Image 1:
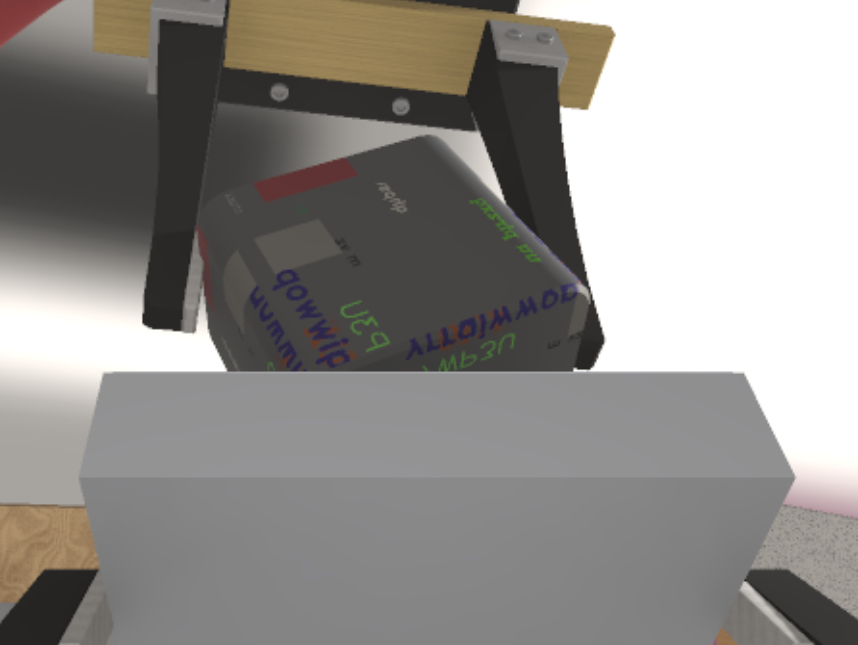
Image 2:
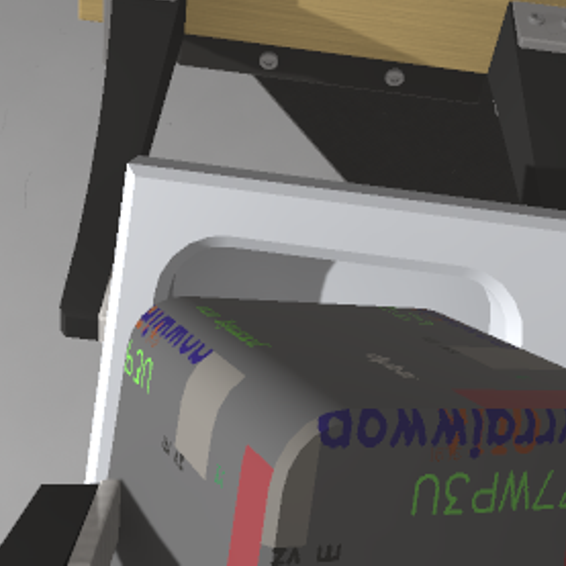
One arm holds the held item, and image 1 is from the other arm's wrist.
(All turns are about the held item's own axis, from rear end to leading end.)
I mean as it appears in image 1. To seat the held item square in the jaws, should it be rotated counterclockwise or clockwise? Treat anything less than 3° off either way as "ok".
clockwise
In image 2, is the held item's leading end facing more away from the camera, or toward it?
away
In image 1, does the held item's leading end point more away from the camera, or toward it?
toward
